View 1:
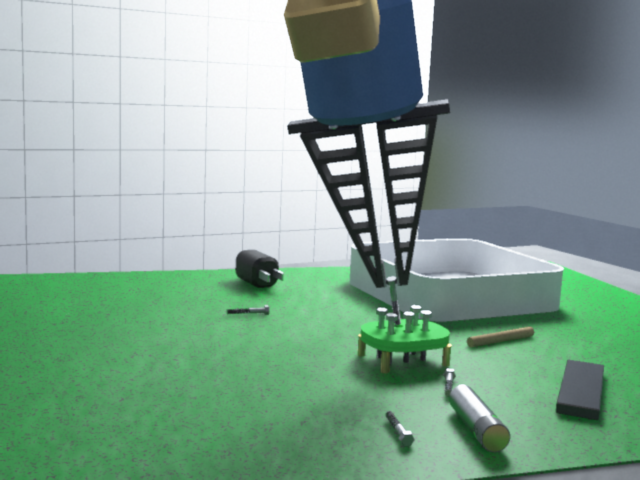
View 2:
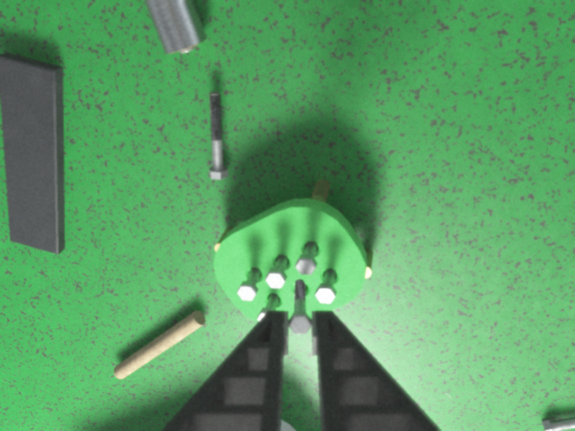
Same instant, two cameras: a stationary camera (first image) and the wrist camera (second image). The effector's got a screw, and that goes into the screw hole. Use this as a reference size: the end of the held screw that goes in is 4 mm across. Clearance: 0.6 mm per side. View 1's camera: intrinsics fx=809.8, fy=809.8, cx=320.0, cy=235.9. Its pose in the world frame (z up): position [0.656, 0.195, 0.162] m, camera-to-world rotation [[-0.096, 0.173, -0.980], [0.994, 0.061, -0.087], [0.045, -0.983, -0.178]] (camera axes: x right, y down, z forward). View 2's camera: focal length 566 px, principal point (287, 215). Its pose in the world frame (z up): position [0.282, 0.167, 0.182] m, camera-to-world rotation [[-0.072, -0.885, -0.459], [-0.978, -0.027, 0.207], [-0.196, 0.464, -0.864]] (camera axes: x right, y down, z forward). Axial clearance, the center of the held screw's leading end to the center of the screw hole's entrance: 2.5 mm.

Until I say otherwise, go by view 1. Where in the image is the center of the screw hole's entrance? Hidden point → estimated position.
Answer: (398, 325)
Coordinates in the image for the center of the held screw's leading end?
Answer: (397, 323)
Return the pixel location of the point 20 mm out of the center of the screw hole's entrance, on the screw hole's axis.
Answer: (400, 294)
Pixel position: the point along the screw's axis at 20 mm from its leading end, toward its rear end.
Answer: (393, 294)
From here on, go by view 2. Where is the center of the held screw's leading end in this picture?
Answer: (299, 283)
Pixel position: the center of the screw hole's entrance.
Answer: (300, 288)
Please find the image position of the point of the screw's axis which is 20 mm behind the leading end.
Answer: (299, 309)
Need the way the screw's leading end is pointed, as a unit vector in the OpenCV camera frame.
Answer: [0.02, -0.28, 0.96]
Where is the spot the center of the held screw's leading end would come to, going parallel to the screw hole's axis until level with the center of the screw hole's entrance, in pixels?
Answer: (301, 279)
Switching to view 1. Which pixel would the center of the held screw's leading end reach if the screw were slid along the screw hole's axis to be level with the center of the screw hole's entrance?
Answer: (397, 327)
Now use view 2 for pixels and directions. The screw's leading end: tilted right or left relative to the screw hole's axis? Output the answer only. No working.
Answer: left
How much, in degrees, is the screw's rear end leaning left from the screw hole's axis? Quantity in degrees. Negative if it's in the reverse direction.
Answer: -7
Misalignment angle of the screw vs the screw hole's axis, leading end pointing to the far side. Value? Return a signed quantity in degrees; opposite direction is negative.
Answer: 14
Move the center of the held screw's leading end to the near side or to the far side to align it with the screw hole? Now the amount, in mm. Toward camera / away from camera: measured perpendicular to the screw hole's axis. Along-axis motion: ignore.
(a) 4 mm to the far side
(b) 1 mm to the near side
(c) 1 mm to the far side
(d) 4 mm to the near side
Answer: a
